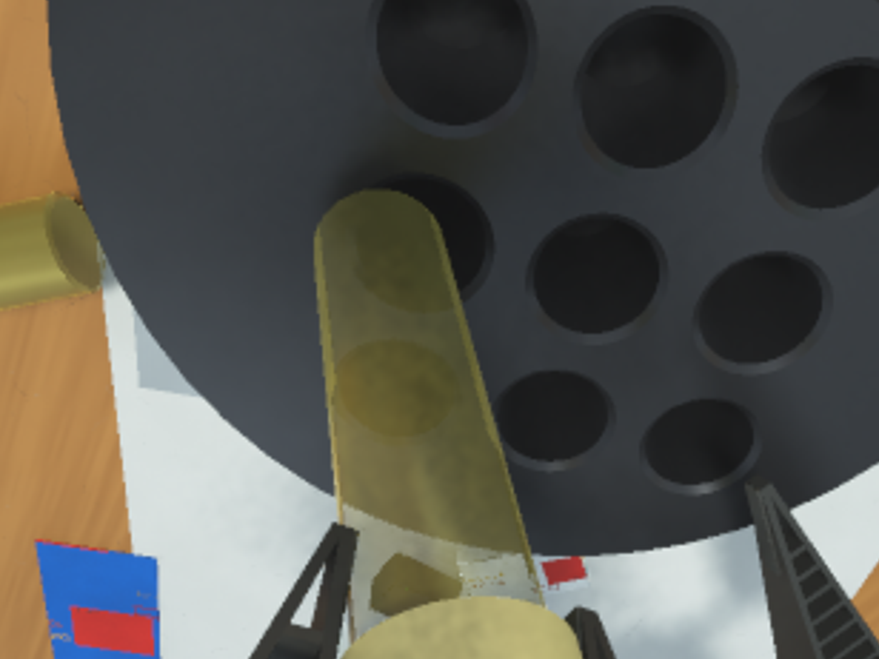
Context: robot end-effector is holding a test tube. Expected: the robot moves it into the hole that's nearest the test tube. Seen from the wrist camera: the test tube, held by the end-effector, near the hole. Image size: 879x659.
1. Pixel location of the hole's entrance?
(420, 246)
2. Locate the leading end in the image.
(379, 248)
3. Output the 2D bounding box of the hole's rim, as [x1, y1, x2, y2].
[354, 181, 485, 305]
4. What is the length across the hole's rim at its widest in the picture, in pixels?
133 px
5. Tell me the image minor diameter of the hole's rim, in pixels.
121 px
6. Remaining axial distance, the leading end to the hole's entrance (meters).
0.006 m
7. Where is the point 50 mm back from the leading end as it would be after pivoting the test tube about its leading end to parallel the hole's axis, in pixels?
(353, 376)
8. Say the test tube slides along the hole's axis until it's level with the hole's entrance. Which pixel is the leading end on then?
(381, 235)
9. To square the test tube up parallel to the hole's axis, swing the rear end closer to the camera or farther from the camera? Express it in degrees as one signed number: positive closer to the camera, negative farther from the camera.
1.2
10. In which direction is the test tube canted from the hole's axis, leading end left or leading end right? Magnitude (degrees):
Left, 11.1°
